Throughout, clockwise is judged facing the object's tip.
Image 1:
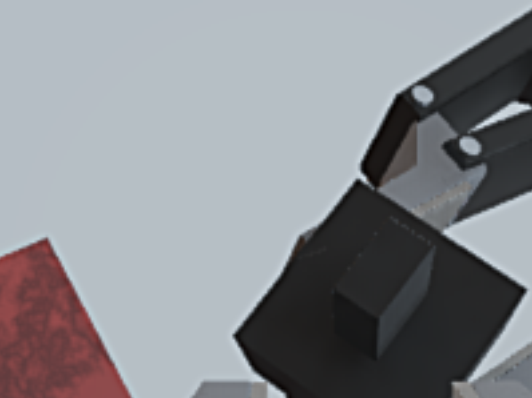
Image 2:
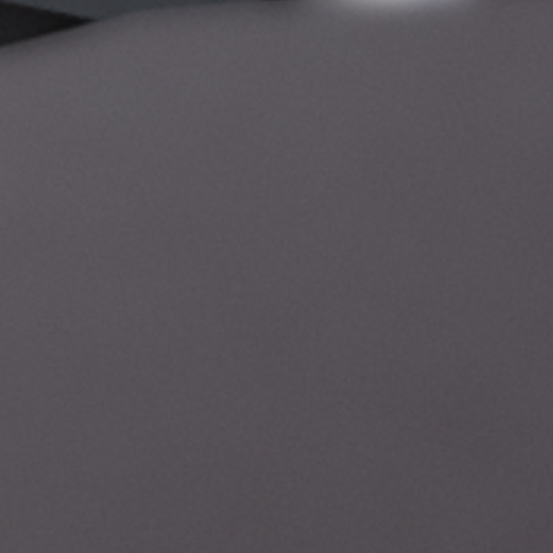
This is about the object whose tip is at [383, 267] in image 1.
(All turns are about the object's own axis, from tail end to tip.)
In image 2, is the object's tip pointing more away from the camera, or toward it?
away
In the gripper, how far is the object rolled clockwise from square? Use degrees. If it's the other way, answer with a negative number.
-16
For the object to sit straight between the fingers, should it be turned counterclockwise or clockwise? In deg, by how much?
16° clockwise
